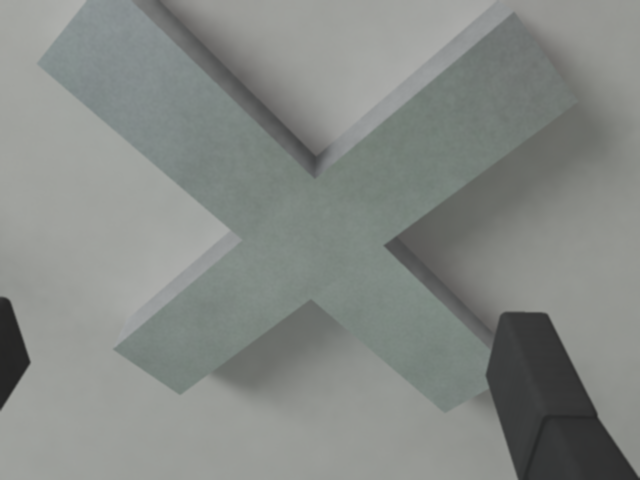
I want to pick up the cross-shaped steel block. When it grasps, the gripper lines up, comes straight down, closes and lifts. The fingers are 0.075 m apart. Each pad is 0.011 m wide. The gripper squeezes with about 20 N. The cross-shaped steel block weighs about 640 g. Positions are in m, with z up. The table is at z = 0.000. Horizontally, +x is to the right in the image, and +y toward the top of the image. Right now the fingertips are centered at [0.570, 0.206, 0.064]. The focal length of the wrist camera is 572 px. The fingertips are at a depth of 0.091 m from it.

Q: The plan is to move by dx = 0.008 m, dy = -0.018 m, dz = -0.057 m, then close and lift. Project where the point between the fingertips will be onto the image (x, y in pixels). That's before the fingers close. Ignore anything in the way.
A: [317, 244]

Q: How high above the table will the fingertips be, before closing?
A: 0.007 m

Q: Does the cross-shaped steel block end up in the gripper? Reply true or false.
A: true

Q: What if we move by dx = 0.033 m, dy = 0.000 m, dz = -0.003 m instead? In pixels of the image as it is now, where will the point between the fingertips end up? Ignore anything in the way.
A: [459, 329]

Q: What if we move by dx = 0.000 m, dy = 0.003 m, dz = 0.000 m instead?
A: [255, 322]
